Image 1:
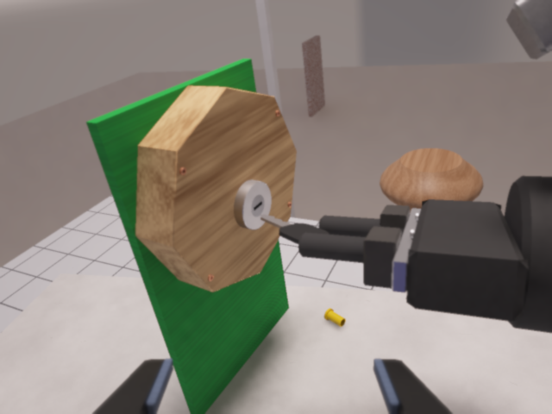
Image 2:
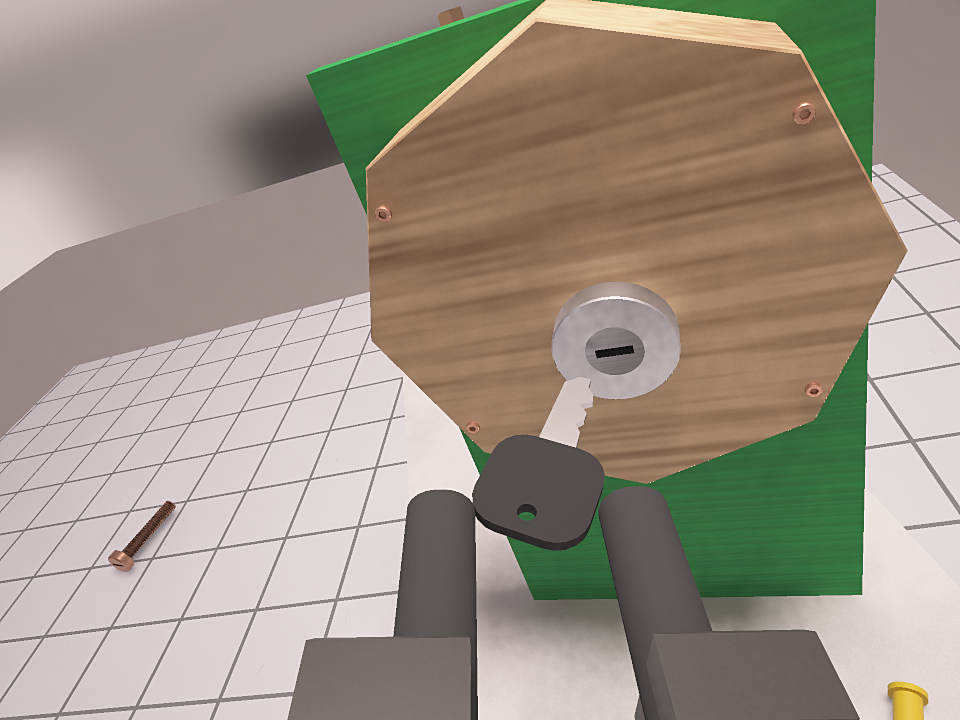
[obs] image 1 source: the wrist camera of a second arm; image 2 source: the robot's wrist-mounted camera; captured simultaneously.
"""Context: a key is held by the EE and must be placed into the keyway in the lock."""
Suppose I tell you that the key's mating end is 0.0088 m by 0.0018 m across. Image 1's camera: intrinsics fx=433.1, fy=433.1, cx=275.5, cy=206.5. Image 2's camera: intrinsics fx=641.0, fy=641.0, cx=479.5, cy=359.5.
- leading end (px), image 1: [262, 215]
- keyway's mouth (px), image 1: [257, 205]
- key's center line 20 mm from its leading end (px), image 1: [285, 225]
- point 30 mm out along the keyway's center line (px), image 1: [297, 214]
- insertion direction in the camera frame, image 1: [-0.84, -0.17, 0.52]
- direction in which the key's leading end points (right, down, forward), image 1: [-0.70, -0.28, 0.66]
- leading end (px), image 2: [585, 380]
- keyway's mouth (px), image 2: [614, 351]
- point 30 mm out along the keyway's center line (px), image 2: [611, 433]
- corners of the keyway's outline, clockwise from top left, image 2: [594, 350], [632, 345], [634, 353], [596, 358]
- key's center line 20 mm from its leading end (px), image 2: [560, 437]
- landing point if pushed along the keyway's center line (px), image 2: [587, 360]
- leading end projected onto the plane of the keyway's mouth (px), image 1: [251, 213]
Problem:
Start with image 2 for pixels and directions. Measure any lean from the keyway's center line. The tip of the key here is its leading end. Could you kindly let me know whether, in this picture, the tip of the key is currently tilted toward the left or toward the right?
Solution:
The tip is tilted toward the right.
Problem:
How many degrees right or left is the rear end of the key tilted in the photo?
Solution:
13° left.
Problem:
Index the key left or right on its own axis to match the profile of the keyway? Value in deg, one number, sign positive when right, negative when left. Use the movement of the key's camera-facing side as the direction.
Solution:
-17
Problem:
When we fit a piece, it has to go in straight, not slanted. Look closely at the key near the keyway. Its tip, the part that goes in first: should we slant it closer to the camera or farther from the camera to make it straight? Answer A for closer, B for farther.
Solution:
B
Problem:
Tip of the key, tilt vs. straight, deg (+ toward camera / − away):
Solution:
4°
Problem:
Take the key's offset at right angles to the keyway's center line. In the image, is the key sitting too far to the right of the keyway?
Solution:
No
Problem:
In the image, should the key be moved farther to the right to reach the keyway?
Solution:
Yes
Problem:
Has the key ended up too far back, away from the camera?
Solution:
Yes
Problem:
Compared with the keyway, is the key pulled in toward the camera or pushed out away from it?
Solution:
Pushed out
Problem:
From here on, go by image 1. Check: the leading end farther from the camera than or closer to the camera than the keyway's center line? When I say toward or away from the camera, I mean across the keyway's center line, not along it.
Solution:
closer
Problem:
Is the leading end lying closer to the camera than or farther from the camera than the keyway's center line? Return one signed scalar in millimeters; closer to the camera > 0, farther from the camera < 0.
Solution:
+5
